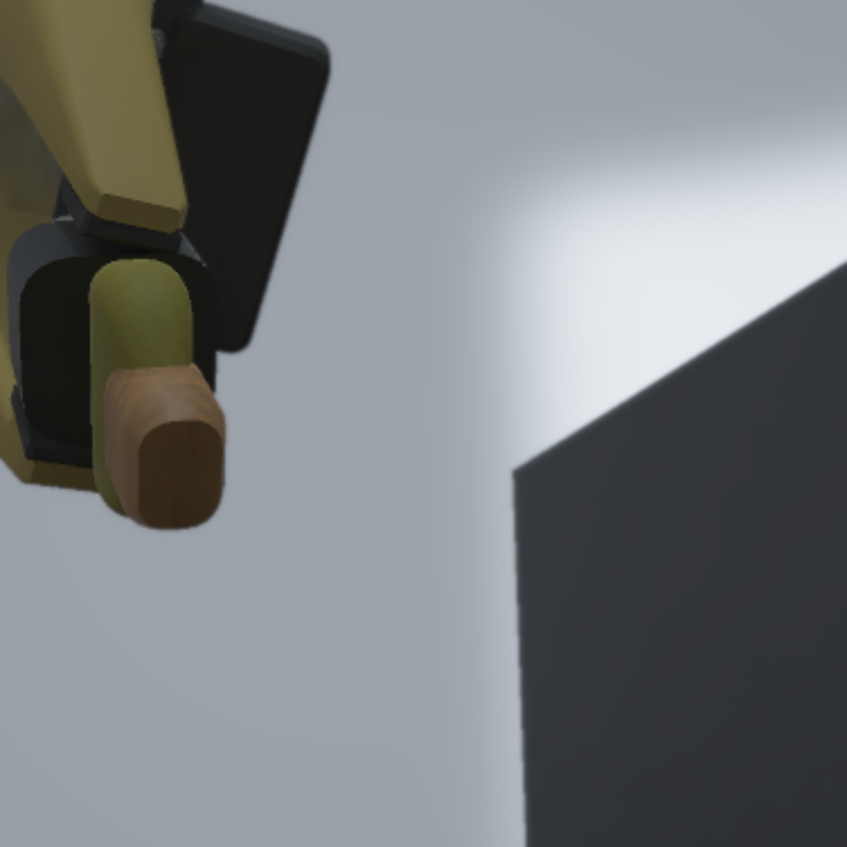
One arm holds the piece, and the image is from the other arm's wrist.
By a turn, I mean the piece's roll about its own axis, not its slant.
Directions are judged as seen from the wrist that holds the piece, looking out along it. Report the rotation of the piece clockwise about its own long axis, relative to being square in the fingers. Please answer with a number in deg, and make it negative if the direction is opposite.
14.4
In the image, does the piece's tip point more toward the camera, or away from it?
Toward
